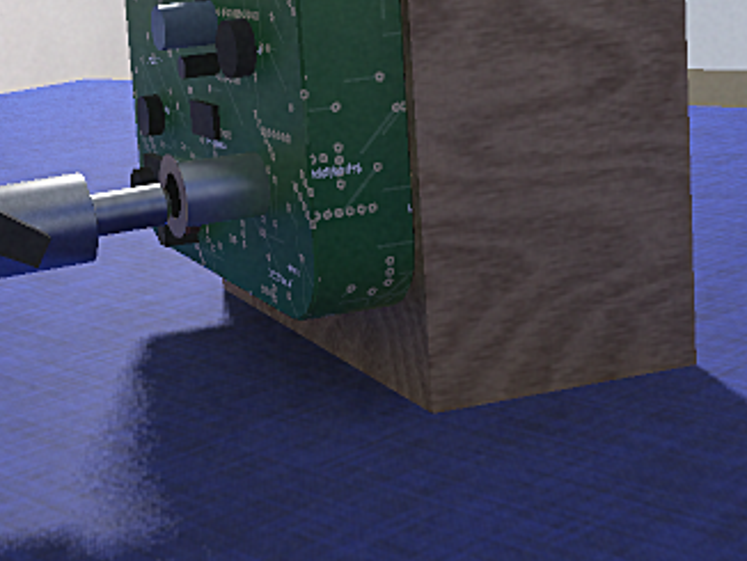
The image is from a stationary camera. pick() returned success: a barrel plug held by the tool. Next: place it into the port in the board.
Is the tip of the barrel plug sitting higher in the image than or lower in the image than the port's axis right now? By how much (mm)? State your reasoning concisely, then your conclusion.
Tip at (166, 203), port at (173, 195)
Gap along the axis ≈ 2.7 mm
Pushed straight in, it lands at (186, 200)
Its miss has a component of 6.4 px toward the bottom of the picture
Scale that way ≈ 7.59 px/mm
Offset = 6.4 / 7.59 = 0.8 mm
Answer: Lower, 0.8 mm

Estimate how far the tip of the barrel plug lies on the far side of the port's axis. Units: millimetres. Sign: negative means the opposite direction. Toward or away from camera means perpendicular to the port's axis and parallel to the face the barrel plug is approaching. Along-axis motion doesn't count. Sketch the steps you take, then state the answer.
Tip at (166, 203), port at (173, 195)
Gap along the axis ≈ 2.7 mm
Pushed straight in, it lands at (186, 200)
Its miss has a component of 12.1 px to the near side
Scale that way ≈ 2.31 px/mm
Offset = 12.1 / 2.31 = 5.2 mm
Answer: -5.2
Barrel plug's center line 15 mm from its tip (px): (55, 222)
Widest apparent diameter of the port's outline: 46 px
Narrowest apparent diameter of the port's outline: 14 px
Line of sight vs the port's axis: 73 degrees
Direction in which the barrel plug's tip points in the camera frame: [0.96, -0.16, 0.21]
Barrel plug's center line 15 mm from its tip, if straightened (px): (54, 219)
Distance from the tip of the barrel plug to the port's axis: 5.3 mm
